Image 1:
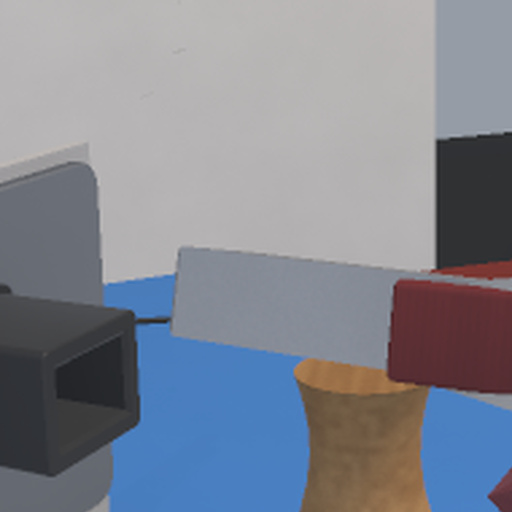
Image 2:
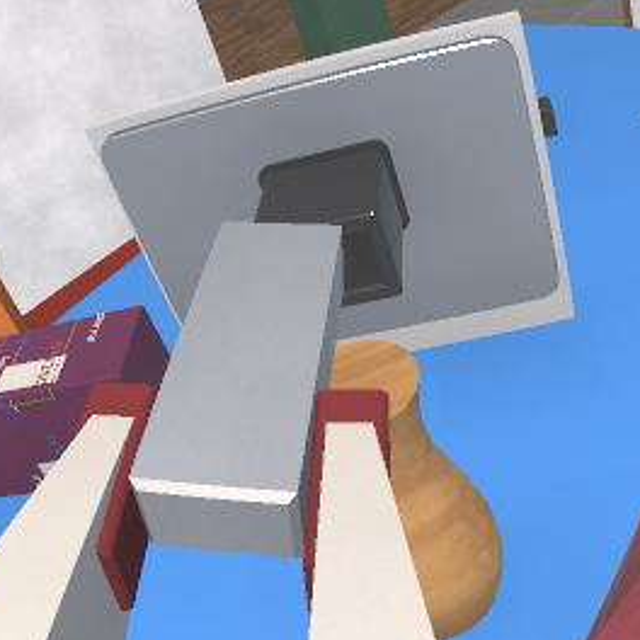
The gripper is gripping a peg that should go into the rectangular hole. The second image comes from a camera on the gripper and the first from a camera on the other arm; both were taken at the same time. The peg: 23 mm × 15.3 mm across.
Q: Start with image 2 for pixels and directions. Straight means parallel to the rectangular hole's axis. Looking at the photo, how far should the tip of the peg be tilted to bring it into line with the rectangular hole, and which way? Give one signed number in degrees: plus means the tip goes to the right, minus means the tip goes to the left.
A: -2.1°
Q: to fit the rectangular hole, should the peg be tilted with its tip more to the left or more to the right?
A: left
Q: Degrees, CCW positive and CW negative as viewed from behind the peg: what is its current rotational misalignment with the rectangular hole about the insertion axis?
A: -15.3°
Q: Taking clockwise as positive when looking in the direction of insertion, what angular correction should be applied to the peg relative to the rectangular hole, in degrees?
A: -15.3°
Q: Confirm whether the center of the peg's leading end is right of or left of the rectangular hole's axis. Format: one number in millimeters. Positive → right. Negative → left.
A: -9.2
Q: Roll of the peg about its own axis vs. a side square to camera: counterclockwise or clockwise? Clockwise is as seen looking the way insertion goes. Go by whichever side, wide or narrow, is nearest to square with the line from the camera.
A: counterclockwise
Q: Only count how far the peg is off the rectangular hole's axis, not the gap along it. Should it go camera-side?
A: No.
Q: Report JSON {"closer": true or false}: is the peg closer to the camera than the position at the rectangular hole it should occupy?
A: {"closer": true}
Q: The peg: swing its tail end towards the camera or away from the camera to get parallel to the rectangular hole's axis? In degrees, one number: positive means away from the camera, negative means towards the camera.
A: -1.4
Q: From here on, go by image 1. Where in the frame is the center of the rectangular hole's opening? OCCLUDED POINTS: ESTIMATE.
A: [95, 391]
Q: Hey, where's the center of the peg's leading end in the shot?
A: [204, 291]
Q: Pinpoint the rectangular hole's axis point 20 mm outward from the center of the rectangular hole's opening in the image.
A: [186, 406]
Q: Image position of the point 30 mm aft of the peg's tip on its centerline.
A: [360, 312]
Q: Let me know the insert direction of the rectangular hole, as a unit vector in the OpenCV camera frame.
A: [-0.84, -0.08, 0.54]
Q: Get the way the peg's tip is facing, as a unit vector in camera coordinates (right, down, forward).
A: [-0.82, -0.10, 0.57]
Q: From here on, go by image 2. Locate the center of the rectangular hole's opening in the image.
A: [326, 269]
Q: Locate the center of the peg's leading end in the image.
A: [284, 252]
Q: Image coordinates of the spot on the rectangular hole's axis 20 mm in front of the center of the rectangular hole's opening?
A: [319, 323]
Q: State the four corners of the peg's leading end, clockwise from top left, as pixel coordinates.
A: [230, 223], [336, 226], [338, 281], [237, 277]
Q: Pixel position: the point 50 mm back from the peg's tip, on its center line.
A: [236, 446]
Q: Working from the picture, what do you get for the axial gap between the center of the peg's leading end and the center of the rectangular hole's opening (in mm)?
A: 24.5 mm
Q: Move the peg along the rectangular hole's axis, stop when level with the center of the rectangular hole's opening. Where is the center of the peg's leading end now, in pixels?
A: [297, 190]
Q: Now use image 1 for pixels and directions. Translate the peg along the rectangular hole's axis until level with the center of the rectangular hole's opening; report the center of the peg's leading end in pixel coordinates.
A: [89, 278]
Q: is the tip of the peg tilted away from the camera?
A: yes
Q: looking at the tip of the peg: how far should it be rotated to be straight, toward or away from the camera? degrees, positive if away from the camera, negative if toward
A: -2.2°
